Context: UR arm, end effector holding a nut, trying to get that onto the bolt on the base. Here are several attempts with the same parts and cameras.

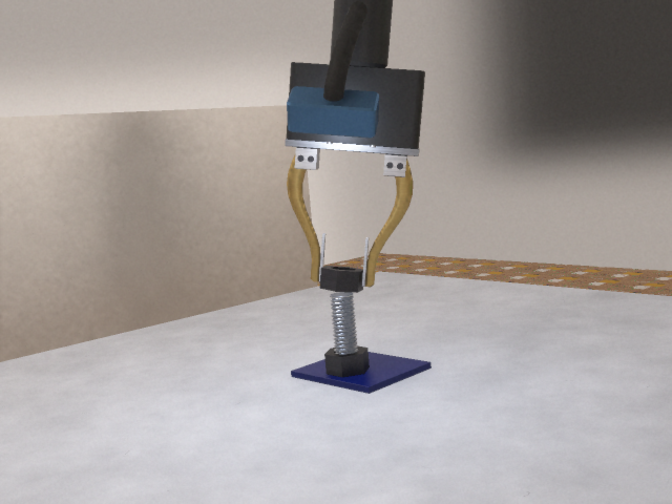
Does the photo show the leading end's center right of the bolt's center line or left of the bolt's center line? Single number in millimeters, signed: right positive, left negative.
0
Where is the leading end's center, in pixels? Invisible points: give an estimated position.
(341, 289)
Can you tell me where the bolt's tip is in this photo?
(341, 294)

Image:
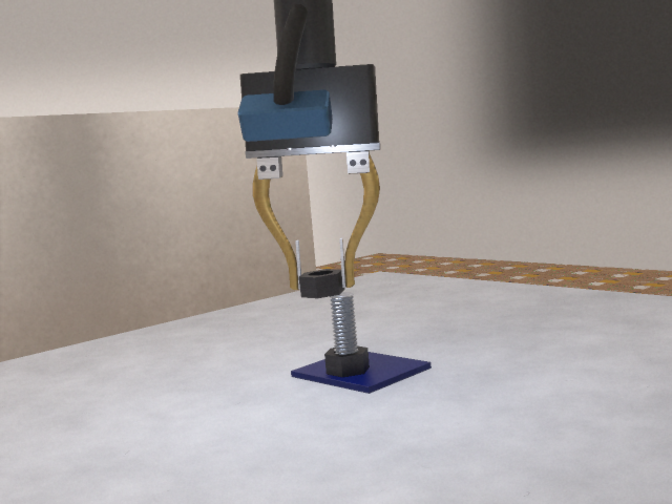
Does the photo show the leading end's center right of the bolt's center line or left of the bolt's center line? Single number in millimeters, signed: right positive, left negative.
-15
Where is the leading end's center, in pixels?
(323, 293)
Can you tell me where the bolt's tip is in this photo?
(341, 294)

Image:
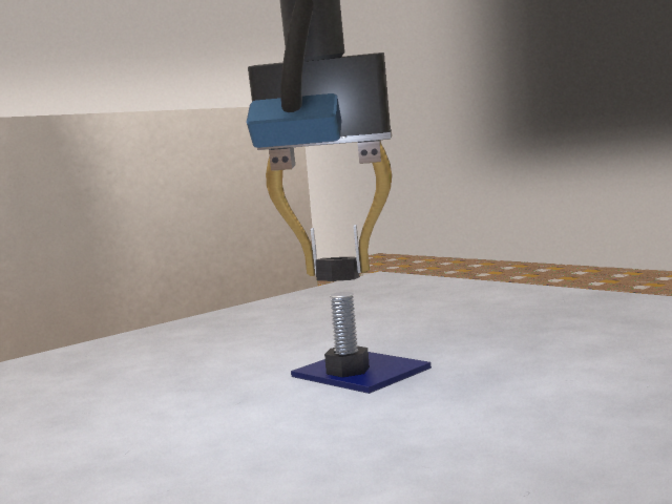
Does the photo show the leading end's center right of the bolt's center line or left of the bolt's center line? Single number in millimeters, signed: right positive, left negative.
-2
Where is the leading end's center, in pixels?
(338, 279)
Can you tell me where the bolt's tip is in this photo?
(341, 294)

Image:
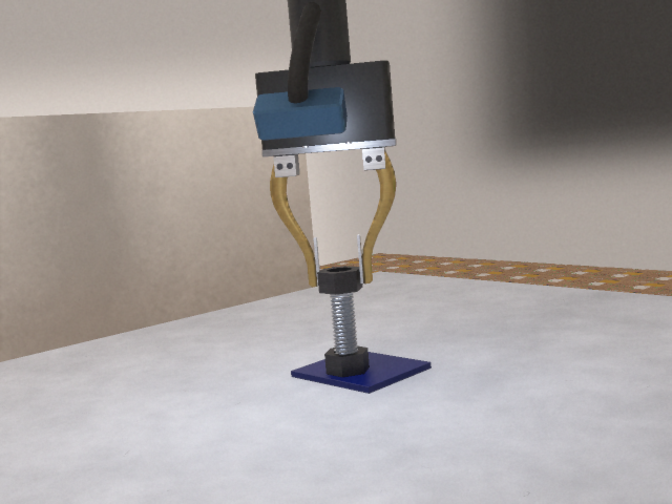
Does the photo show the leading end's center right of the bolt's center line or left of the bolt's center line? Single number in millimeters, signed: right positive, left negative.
0
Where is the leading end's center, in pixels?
(341, 290)
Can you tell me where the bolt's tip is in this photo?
(341, 294)

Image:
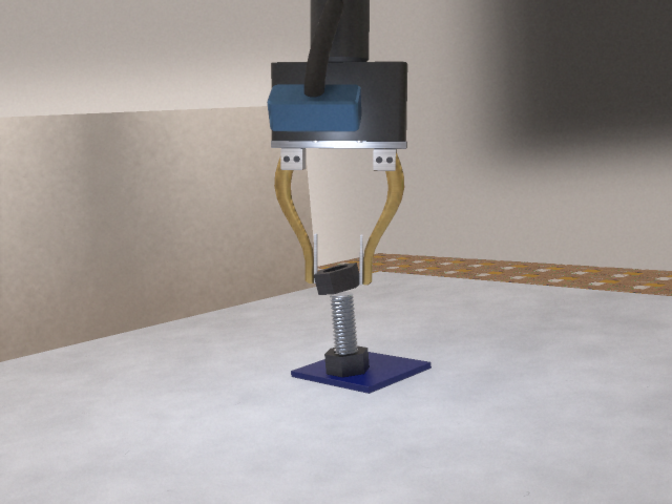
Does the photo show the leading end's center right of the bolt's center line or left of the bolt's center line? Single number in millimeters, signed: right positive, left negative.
-1
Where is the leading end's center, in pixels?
(340, 289)
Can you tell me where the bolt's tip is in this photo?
(341, 294)
